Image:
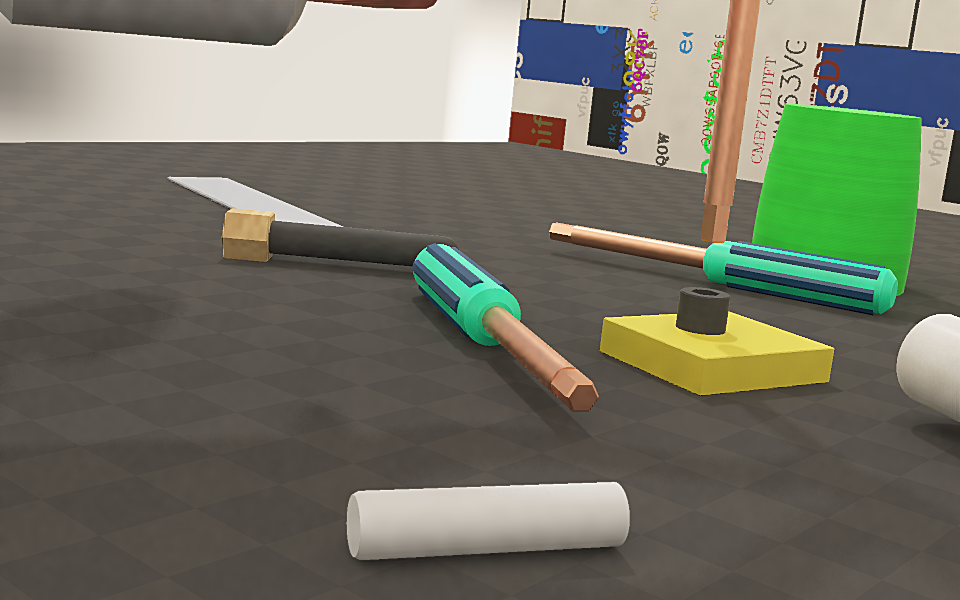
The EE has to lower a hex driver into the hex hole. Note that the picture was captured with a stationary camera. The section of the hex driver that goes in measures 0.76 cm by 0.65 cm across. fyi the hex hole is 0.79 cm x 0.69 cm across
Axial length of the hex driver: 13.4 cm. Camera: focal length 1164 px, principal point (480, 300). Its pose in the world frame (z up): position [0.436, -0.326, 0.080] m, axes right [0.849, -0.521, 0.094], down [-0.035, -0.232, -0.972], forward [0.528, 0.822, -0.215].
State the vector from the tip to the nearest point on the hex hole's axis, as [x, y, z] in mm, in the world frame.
[0.0, 0.1, 0.0]
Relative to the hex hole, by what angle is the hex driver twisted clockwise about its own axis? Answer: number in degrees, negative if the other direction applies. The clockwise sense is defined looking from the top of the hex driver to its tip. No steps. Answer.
-14.5
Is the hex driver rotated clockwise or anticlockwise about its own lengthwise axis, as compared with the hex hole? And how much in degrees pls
14.5° anticlockwise
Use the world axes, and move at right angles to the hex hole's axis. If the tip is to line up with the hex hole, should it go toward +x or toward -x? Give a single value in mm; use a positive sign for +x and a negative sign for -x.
0.0
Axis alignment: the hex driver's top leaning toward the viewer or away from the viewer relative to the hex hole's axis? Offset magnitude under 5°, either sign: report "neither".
neither
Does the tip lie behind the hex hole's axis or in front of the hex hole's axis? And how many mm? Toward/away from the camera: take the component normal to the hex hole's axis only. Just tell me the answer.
0.0 mm
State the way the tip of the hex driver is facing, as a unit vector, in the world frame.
[0.00, -0.01, -1.00]
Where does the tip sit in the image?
(712, 240)
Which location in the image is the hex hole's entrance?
(705, 292)
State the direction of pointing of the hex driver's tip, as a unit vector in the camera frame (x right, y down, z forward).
[-0.09, 0.97, 0.21]
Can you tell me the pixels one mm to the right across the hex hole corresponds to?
3.8
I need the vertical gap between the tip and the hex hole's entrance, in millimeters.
14.1
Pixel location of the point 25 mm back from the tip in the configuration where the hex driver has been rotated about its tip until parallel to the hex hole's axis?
(725, 147)
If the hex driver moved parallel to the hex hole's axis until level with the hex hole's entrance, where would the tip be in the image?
(705, 292)
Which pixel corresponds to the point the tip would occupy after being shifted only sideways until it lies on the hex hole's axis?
(712, 240)
